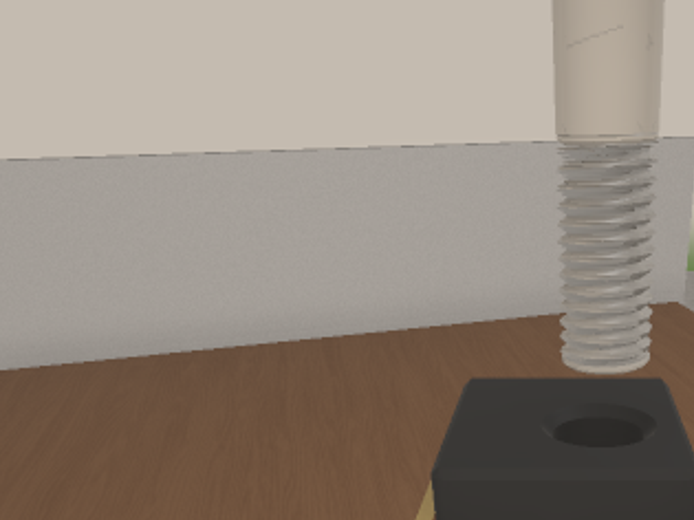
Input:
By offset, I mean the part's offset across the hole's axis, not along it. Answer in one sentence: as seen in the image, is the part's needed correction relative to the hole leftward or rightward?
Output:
Its needed correction is leftward.
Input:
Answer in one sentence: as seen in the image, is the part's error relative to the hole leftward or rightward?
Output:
Its error is rightward.
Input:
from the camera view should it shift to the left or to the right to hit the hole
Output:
to the left
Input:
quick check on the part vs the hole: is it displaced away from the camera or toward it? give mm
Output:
away from the camera, 5 mm
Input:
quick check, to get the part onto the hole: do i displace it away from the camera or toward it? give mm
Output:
toward the camera, 5 mm
